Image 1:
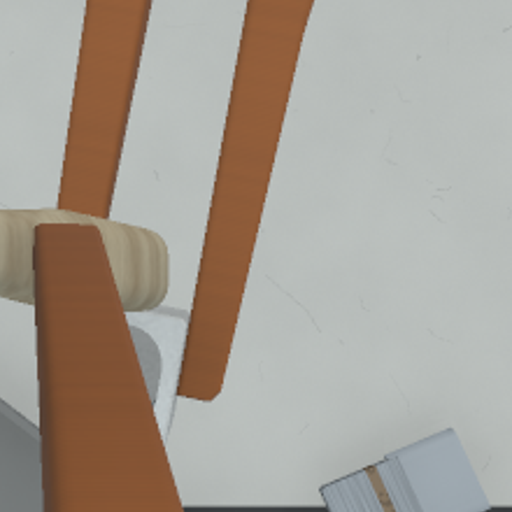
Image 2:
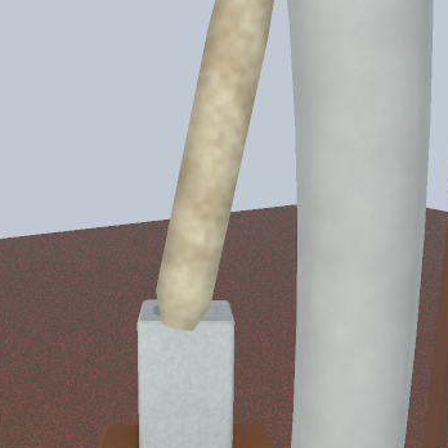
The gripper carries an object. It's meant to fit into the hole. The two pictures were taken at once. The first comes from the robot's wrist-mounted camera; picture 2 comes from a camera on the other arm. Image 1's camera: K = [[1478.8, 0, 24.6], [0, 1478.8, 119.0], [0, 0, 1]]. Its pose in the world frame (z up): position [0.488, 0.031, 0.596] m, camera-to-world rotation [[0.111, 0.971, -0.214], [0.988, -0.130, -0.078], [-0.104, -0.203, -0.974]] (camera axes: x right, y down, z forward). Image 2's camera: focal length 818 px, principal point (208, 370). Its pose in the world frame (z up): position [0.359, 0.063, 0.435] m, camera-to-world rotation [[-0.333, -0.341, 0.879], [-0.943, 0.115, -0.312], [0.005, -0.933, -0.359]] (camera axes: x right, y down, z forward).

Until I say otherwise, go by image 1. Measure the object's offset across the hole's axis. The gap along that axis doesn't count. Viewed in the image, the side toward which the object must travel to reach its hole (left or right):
Left

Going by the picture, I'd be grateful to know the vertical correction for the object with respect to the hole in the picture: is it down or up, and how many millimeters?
Down, 14.1 mm

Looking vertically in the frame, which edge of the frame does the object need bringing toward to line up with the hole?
The bottom edge

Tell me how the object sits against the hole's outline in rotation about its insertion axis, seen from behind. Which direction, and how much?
Counterclockwise, 11 degrees

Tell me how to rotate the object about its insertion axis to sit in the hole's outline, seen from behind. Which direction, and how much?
Clockwise, 11 degrees

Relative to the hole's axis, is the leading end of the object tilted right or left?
Right

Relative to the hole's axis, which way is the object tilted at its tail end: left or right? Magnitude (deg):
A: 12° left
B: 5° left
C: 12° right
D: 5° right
A

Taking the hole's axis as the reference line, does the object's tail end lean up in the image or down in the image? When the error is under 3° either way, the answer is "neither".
neither

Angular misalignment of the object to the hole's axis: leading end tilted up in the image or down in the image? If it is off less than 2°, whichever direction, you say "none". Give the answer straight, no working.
none
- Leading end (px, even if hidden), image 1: (148, 270)
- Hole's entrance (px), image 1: (118, 377)
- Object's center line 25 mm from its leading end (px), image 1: (95, 264)
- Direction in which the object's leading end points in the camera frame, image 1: [0.32, 0.13, 0.94]
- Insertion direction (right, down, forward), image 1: [0.13, 0.11, 0.99]
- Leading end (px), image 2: (177, 324)
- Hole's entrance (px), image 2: (186, 309)
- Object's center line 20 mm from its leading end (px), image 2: (205, 188)
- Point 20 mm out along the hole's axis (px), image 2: (186, 184)
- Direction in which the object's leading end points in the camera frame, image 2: [-0.21, 0.95, 0.24]
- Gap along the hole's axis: 0.6 mm
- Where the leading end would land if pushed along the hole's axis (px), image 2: (177, 328)
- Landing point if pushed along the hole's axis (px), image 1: (148, 270)
